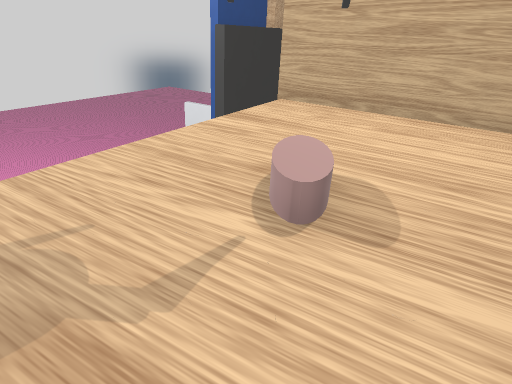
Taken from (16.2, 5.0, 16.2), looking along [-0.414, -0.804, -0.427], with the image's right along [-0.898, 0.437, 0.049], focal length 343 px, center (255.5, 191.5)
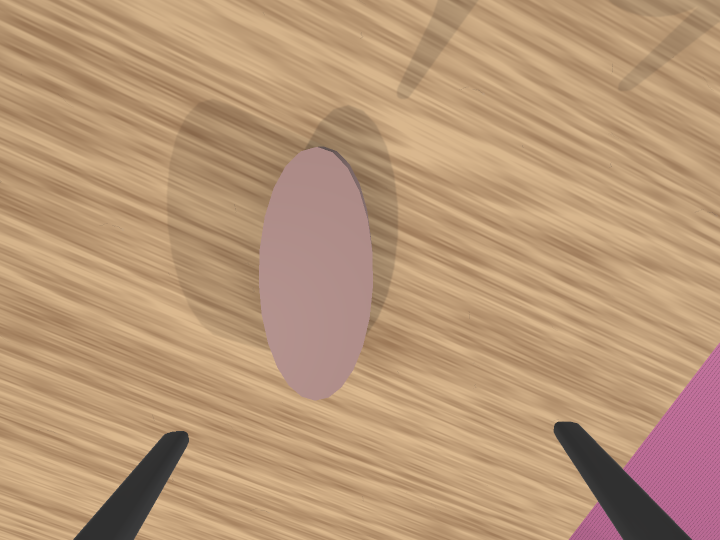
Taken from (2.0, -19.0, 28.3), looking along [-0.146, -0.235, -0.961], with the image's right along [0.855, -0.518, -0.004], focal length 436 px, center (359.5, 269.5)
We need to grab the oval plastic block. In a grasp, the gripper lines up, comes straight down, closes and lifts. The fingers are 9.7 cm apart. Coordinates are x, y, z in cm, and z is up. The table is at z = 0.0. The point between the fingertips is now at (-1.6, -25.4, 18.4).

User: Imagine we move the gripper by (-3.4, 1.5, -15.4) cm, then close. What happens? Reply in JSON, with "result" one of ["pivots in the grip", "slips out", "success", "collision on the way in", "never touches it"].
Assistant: {"result": "success"}
